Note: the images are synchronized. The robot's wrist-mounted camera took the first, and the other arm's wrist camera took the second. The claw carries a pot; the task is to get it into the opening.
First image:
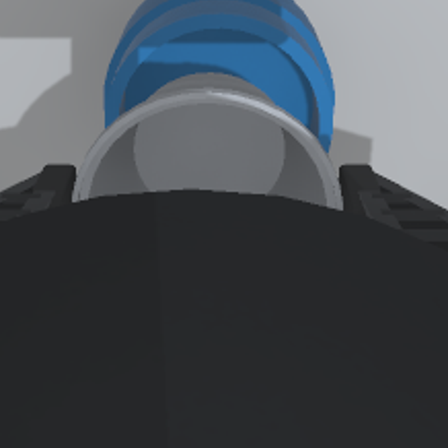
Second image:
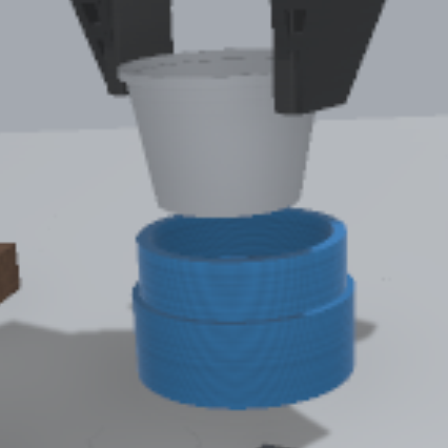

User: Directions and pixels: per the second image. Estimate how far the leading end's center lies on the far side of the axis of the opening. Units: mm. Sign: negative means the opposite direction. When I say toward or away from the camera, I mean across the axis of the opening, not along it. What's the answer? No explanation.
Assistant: 0.2
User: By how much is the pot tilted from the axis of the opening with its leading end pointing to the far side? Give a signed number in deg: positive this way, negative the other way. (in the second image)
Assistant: 0.0
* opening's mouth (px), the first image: [219, 128]
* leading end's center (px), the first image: [209, 149]
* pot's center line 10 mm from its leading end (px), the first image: [208, 171]
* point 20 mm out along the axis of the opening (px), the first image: [218, 168]
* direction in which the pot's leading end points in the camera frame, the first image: [0.00, -0.45, 0.89]
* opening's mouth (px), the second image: [240, 231]
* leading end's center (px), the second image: [228, 199]
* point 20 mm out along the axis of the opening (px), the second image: [237, 144]
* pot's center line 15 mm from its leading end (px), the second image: [226, 132]
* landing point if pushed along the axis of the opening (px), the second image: [230, 232]
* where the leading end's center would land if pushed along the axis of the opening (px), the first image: [209, 135]
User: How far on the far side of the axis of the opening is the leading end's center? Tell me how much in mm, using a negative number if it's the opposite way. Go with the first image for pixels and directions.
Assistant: 1.7
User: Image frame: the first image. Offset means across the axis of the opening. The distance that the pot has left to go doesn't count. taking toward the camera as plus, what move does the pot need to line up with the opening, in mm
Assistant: +1.7 mm
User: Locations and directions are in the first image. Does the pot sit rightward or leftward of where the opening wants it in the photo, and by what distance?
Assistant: Leftward, 1.9 mm
